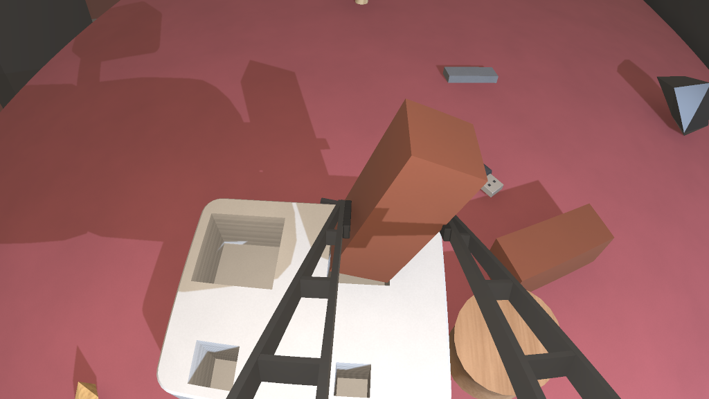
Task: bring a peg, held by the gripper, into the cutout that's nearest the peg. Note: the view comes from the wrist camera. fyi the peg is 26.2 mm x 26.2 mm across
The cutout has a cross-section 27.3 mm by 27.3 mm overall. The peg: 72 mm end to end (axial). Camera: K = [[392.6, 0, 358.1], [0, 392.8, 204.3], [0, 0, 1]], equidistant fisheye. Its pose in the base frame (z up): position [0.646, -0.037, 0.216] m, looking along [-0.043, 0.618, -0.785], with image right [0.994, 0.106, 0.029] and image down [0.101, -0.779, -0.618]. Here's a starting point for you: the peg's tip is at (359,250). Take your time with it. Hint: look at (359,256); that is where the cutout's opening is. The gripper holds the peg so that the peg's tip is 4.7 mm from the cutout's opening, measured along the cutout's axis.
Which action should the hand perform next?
Tilt the peg's tail end 20° to the left, pivoting on its tip. Then push it straight in.
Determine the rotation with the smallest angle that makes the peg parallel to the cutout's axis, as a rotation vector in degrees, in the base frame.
[1, -20, 0]
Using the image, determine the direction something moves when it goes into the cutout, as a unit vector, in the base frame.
[0.00, 0.00, -1.00]
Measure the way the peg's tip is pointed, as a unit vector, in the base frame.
[-0.34, -0.02, -0.94]
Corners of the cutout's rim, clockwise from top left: (331,230), (389,233), (389,285), (326,282)
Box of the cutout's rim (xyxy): [326, 230, 389, 285]
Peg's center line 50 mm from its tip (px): (413,180)
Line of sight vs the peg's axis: 37°
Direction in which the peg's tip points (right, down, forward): [-0.37, 0.57, 0.74]
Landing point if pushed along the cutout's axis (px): (359,256)
